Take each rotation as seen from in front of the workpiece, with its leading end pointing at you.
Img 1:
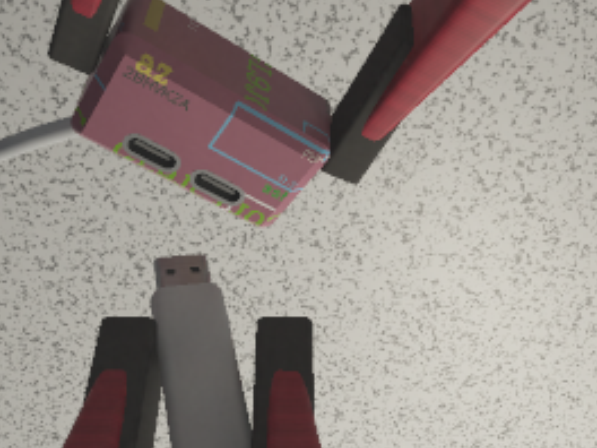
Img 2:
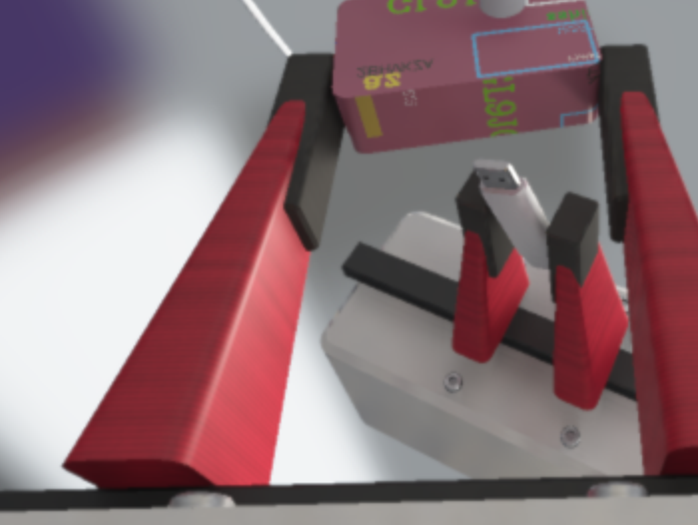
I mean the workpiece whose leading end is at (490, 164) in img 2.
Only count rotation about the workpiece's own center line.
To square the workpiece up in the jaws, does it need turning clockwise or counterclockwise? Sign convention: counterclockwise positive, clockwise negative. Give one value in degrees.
-7
